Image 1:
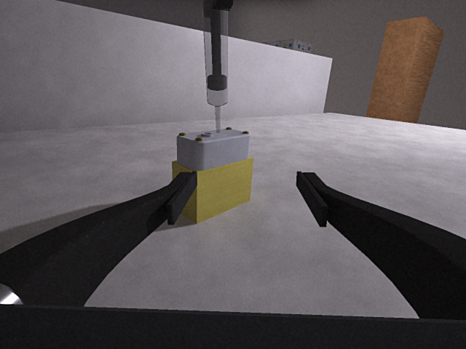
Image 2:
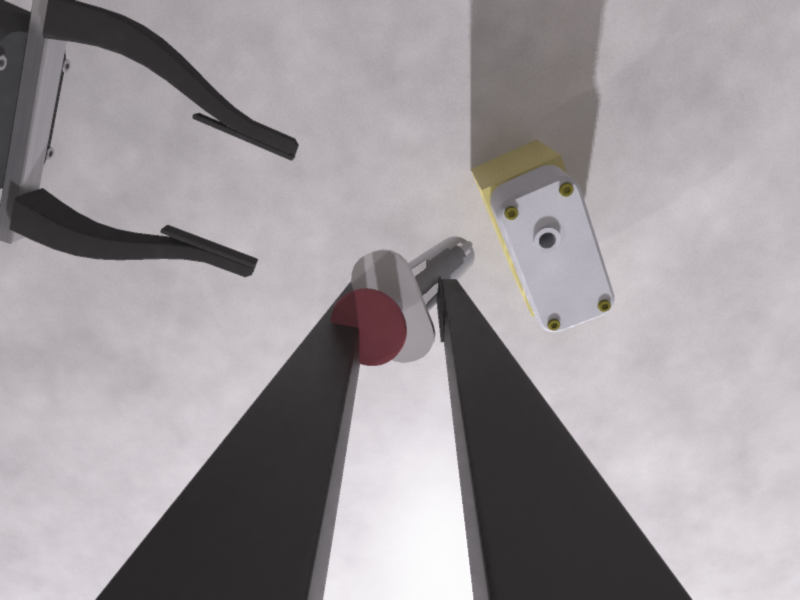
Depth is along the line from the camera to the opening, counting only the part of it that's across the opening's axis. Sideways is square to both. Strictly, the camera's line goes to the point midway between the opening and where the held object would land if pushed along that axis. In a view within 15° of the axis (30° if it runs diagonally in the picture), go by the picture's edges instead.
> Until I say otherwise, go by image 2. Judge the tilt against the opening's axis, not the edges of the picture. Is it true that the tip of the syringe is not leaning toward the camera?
Yes
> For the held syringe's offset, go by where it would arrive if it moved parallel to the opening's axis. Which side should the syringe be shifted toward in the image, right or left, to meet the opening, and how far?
Right, 26.8 mm
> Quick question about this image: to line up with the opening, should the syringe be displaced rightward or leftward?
It should be displaced rightward.
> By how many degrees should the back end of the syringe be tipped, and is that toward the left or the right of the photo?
10.6°, toward the right.
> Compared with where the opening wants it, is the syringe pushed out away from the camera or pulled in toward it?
Pulled in
